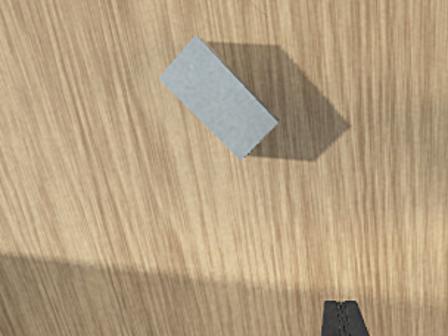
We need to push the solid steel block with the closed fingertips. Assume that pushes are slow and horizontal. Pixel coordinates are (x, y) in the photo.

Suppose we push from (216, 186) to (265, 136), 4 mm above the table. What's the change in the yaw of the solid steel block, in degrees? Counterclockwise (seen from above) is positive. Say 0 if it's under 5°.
40
